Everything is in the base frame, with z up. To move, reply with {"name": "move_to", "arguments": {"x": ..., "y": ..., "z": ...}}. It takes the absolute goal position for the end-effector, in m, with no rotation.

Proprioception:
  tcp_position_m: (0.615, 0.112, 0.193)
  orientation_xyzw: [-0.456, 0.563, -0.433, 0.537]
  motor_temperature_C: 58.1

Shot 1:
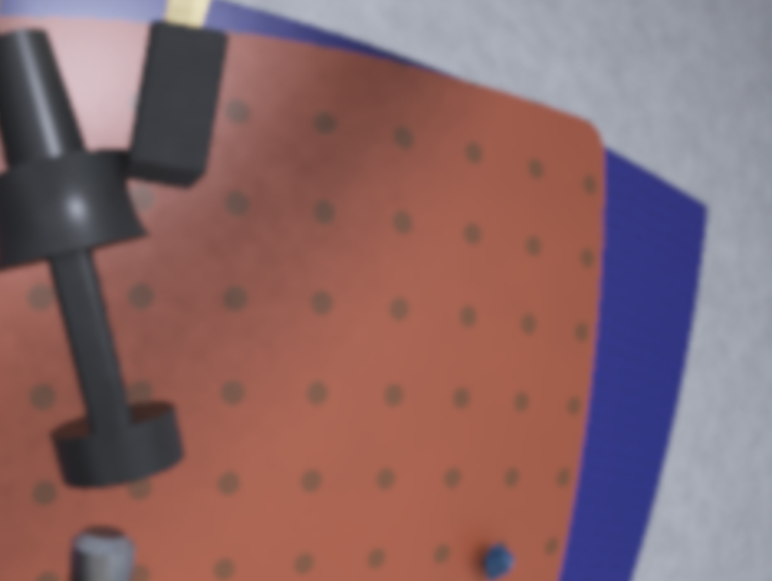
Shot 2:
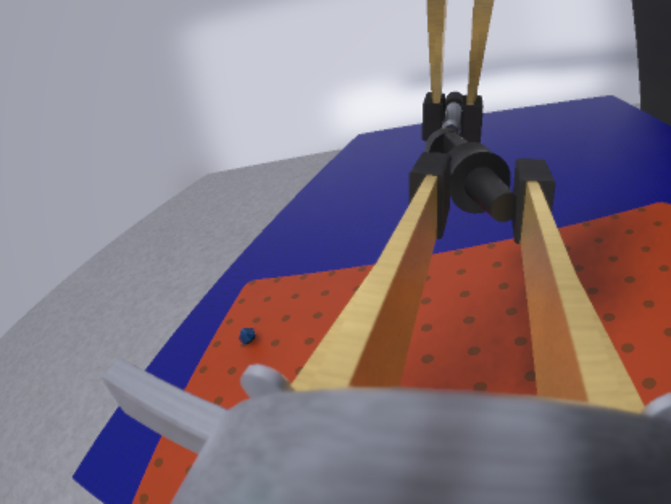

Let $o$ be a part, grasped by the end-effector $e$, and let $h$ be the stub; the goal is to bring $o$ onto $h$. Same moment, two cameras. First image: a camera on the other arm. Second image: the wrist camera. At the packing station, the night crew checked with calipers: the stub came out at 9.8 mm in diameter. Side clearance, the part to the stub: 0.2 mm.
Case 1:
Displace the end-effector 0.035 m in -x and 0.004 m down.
{"name": "move_to", "arguments": {"x": 0.580, "y": 0.112, "z": 0.189}}
